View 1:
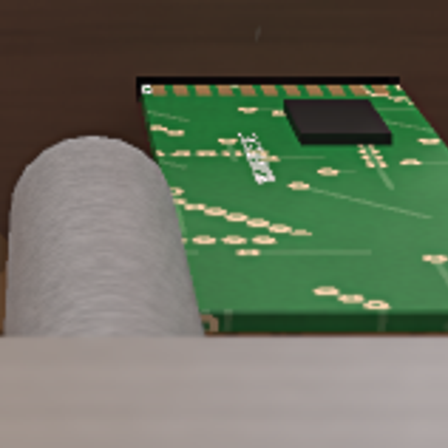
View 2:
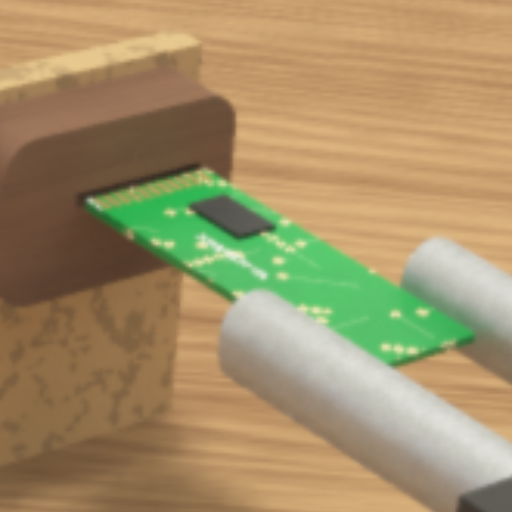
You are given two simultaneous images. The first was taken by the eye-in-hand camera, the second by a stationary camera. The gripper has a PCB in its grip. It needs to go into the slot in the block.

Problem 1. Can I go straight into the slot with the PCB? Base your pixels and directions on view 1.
Yes. It's lined up and straight, so push it straight in.
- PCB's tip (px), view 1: (269, 93)
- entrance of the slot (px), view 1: (267, 90)
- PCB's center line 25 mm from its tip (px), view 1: (304, 164)
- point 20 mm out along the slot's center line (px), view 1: (293, 144)
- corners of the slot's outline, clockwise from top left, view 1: (135, 77), (399, 77), (398, 102), (135, 102)
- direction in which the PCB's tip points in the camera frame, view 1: [0.00, -0.29, 0.96]
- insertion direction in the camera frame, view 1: [0.00, -0.29, 0.96]
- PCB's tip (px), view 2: (145, 188)
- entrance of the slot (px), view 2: (138, 184)
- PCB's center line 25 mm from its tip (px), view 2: (249, 253)
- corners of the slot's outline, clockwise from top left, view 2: (76, 193), (200, 162), (199, 176), (75, 208)
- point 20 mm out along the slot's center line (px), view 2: (220, 236)
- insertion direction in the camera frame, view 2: [-0.70, -0.47, 0.55]
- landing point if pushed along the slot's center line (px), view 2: (138, 184)
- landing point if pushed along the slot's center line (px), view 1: (267, 89)
